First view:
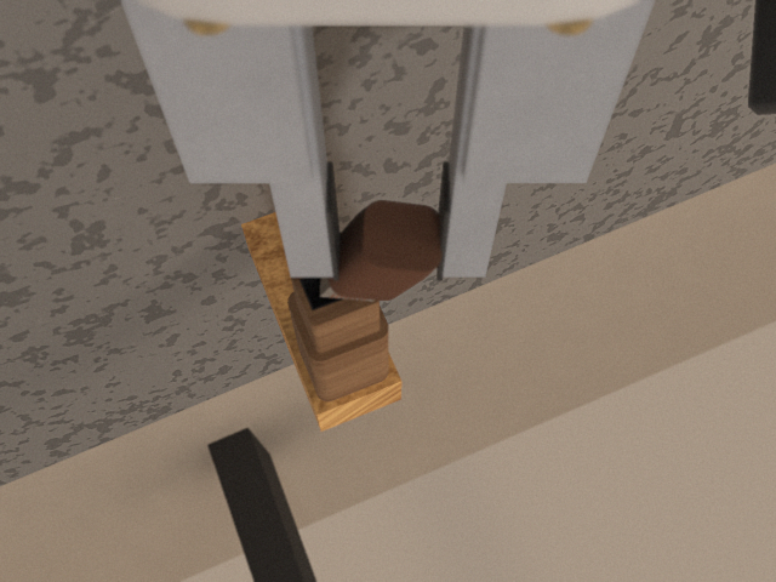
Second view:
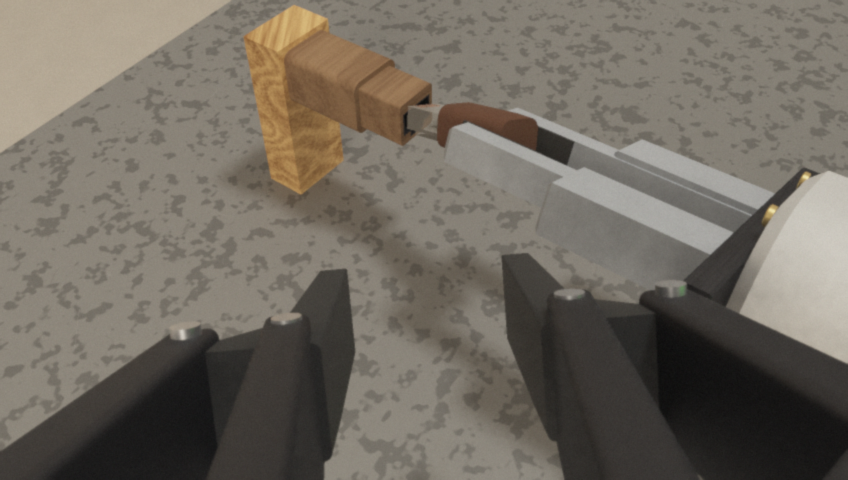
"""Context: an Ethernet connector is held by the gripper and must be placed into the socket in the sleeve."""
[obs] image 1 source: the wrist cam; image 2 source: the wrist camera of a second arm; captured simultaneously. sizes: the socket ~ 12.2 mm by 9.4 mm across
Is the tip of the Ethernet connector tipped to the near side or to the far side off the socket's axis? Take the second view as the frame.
far side
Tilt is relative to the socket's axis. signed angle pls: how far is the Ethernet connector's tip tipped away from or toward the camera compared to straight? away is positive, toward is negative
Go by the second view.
+20.2°
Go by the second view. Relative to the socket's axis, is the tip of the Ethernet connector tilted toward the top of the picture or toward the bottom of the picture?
down
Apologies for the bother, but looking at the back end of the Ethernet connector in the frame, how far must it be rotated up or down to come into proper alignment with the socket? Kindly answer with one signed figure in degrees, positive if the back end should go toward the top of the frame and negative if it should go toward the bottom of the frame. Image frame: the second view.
-6.3°
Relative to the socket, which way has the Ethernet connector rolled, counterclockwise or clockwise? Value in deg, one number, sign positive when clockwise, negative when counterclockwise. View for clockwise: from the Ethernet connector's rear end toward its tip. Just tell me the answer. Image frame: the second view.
22.7
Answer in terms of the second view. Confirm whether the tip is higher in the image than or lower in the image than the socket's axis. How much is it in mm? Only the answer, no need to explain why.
0.5 mm higher
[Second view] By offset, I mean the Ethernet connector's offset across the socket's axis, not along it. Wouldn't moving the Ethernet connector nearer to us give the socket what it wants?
No
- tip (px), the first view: (347, 283)
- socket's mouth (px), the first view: (334, 284)
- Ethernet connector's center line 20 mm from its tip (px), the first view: (372, 262)
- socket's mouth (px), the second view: (416, 114)
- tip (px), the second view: (422, 115)
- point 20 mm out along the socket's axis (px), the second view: (470, 139)
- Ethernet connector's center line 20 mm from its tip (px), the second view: (467, 127)
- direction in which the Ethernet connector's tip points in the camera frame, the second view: [-0.64, -0.27, 0.72]
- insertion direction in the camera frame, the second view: [-0.80, -0.42, 0.43]
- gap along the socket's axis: 3.8 mm
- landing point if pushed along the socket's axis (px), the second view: (412, 111)
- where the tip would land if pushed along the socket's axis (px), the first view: (348, 291)
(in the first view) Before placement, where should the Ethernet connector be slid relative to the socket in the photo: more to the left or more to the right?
It should be slid more to the left.
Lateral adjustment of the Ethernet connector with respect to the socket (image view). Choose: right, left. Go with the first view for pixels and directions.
Left
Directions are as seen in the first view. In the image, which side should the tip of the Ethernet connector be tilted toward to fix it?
Right
